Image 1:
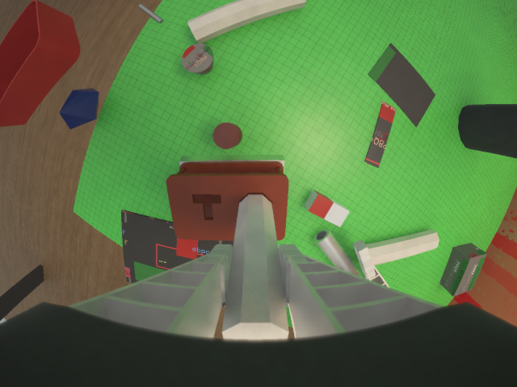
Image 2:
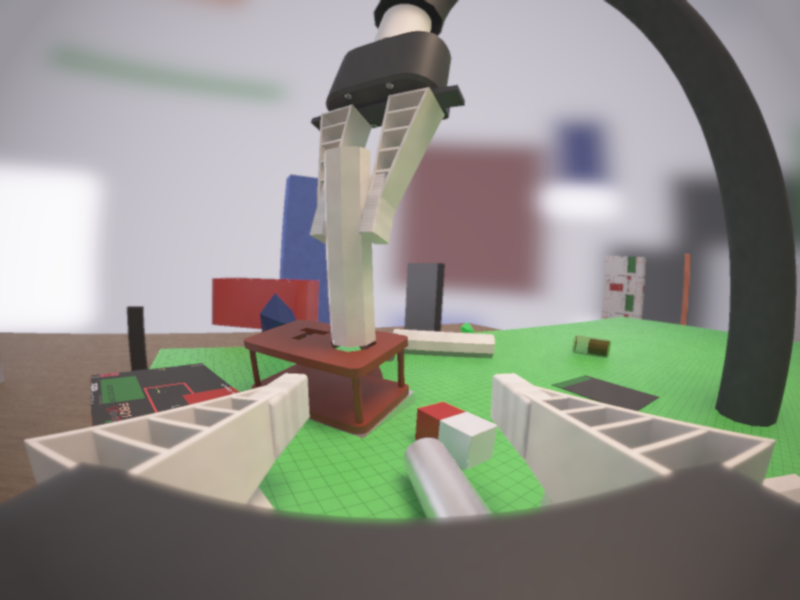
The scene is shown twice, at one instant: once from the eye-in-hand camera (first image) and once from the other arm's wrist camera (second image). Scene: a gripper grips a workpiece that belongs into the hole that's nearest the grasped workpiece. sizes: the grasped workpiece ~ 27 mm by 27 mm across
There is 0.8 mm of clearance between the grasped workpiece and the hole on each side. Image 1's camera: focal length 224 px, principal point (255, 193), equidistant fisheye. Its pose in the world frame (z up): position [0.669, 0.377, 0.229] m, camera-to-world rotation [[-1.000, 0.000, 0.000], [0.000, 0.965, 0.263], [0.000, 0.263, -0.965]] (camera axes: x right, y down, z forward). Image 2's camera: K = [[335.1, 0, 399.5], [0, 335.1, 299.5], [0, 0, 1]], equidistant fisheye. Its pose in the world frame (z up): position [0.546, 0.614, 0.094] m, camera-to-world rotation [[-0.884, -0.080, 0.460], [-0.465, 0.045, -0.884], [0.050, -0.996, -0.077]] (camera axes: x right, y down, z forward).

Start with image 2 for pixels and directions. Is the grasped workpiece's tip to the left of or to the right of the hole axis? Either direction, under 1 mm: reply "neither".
neither
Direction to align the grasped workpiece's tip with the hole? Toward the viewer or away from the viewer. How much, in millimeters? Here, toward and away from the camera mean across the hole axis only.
0.0 mm
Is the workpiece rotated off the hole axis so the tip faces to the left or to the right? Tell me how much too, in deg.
0 degrees
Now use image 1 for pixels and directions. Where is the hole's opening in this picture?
(255, 207)
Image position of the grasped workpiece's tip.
(255, 209)
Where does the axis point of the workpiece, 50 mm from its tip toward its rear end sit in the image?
(255, 244)
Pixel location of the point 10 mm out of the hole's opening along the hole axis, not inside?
(255, 213)
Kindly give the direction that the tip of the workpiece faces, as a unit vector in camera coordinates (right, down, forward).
[0.00, -0.40, 0.92]
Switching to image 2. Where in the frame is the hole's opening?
(353, 343)
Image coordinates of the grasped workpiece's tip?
(353, 339)
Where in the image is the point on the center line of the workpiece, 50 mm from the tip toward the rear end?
(349, 262)
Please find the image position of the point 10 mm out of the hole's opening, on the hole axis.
(352, 328)
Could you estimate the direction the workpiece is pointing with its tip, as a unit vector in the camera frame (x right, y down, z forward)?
[0.02, 0.98, 0.21]
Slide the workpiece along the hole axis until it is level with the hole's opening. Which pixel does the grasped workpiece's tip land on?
(353, 343)
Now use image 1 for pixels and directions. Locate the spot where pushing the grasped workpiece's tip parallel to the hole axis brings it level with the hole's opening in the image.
(255, 207)
